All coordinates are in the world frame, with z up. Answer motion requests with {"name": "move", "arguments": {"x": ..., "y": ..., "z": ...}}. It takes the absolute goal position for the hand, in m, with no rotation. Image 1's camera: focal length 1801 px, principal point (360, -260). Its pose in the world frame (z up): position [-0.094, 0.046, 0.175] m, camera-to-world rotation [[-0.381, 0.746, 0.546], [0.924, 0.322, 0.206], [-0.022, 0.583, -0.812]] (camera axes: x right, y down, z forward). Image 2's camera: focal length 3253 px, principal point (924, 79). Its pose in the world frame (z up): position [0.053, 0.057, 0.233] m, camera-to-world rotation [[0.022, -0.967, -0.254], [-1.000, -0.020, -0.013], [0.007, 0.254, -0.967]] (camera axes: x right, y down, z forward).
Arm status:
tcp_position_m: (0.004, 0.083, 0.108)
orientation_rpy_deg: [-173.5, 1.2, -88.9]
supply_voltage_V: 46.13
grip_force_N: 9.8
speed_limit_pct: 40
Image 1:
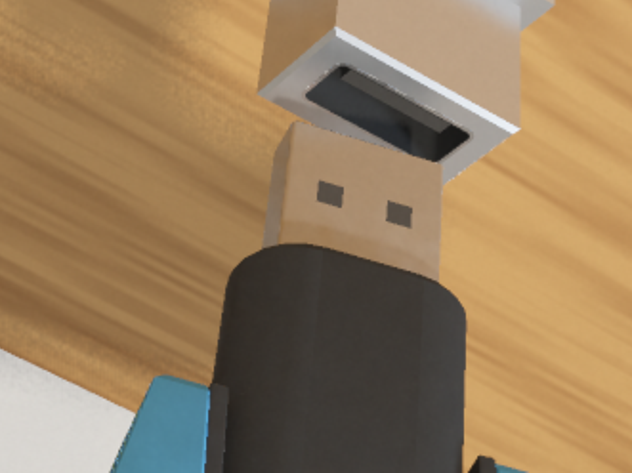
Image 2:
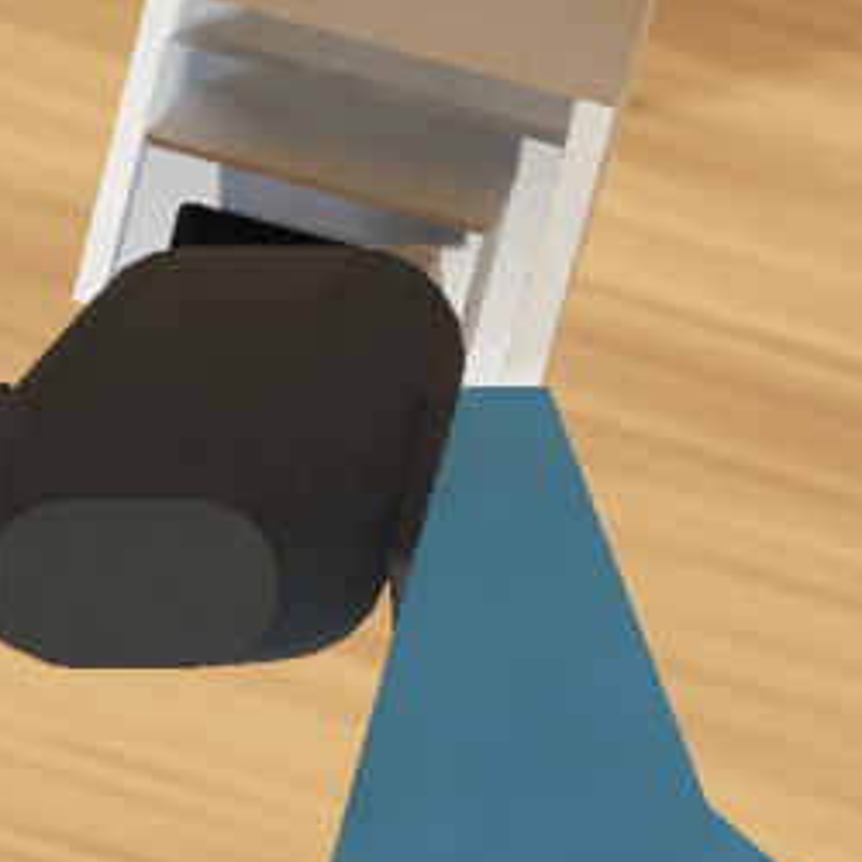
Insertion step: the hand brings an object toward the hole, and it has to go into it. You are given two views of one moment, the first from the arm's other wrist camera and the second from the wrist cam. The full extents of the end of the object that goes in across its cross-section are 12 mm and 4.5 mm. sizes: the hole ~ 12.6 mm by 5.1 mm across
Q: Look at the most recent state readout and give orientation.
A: [-173.5, 1.2, -88.9]

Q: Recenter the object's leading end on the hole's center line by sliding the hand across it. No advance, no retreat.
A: {"name": "move", "arguments": {"x": 0.003, "y": 0.085, "z": 0.108}}
